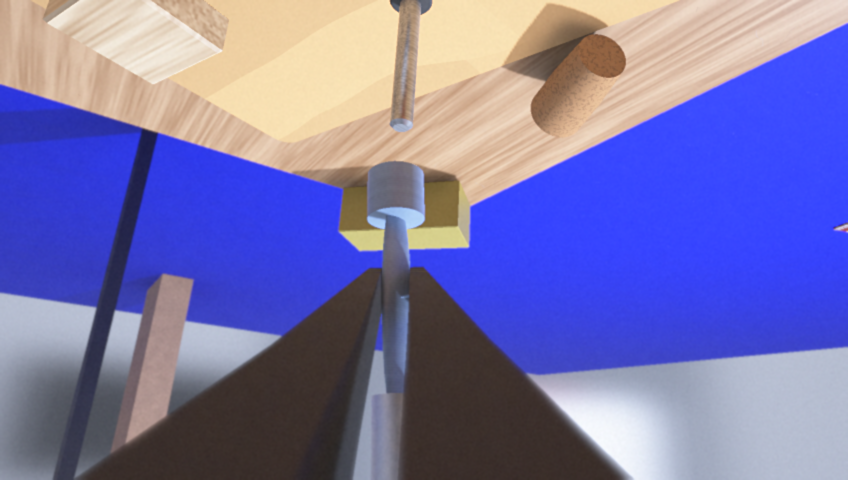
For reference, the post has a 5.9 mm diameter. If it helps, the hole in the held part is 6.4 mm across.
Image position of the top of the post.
(400, 128)
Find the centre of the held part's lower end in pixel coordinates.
(395, 173)
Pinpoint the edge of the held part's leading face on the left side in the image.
(367, 173)
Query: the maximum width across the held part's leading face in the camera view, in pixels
55 px
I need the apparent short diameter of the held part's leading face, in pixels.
26 px
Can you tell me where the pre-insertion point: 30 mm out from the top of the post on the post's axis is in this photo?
(392, 239)
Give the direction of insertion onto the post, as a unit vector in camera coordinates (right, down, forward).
[0.05, -0.94, 0.34]
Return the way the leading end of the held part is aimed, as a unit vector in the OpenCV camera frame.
[-0.03, -0.93, 0.36]
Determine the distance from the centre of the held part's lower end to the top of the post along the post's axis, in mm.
12.1 mm
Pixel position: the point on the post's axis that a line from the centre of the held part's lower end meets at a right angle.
(397, 171)
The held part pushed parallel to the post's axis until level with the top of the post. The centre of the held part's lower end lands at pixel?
(399, 130)
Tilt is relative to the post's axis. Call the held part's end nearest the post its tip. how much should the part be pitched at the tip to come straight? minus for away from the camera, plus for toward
+2°
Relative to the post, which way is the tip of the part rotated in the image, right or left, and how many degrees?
Left, 5 degrees
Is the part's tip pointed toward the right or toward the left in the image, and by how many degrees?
Toward the left, 5°
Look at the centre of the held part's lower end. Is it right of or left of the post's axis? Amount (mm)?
Left, 0.4 mm
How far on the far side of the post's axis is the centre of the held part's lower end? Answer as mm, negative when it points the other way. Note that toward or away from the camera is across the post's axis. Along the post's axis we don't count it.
1.4
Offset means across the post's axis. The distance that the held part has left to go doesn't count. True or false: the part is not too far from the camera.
False
